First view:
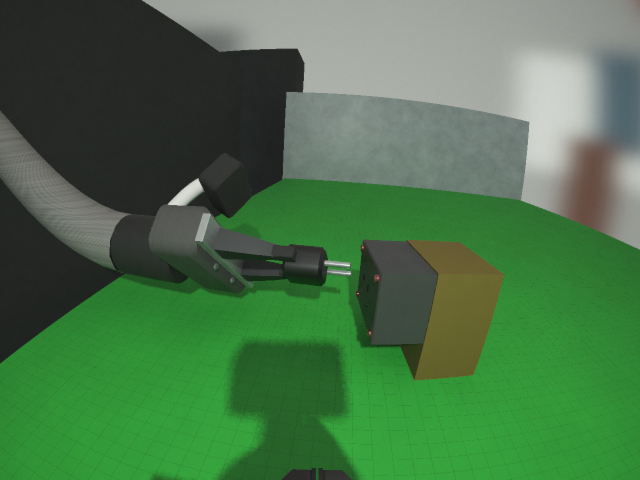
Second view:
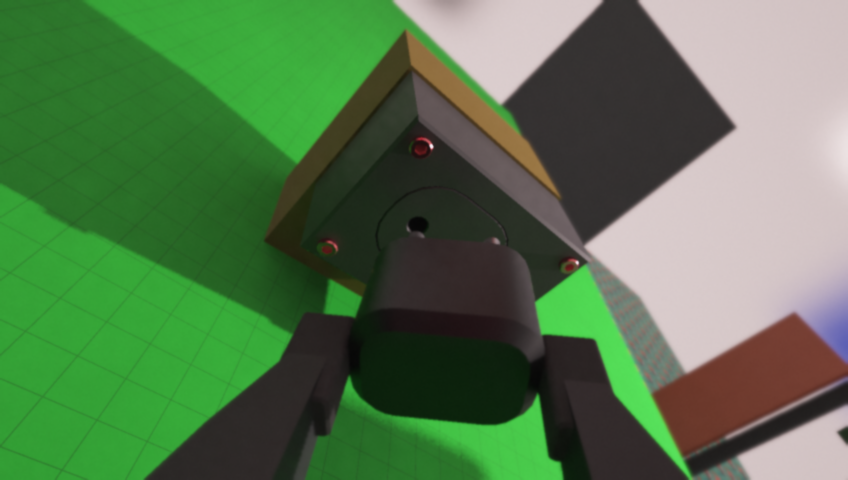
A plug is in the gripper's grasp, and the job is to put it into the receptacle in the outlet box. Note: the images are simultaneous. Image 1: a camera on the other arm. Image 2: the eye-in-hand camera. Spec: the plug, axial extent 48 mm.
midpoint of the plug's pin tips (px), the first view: (351, 270)
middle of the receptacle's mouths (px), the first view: (365, 282)
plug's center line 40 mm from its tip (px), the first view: (297, 264)
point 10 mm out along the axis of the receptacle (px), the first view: (352, 282)
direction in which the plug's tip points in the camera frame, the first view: [0.98, 0.09, -0.16]
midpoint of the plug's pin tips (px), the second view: (453, 240)
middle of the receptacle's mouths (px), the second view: (443, 243)
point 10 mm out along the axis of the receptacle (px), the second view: (446, 265)
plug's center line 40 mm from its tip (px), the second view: (445, 349)
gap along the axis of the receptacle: 10.7 mm
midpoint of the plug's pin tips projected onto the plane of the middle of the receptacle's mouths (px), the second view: (449, 217)
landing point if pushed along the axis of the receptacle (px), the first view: (365, 270)
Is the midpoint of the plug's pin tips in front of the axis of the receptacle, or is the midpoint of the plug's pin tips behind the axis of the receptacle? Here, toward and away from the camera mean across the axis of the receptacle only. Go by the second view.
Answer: in front
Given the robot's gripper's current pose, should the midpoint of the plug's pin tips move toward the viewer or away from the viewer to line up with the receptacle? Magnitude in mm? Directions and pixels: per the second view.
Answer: away, 8.2 mm
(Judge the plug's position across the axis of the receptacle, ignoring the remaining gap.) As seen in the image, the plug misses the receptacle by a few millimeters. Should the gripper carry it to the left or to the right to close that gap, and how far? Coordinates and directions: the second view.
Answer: To the left, 2.9 mm
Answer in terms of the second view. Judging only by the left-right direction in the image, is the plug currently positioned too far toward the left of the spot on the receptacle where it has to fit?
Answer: No
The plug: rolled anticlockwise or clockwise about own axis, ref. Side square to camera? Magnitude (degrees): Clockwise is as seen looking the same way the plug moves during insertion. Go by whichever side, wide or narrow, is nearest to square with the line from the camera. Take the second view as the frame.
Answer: 0°
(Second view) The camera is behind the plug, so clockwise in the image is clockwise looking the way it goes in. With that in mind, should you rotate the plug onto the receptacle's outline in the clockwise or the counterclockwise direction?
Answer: Rotate it in the clockwise direction.
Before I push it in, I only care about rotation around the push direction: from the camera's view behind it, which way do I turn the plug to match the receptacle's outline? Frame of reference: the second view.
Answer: Clockwise
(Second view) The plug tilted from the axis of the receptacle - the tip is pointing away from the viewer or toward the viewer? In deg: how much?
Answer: away, 9°
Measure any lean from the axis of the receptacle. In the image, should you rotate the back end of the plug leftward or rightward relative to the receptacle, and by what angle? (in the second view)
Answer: Rightward, 8°
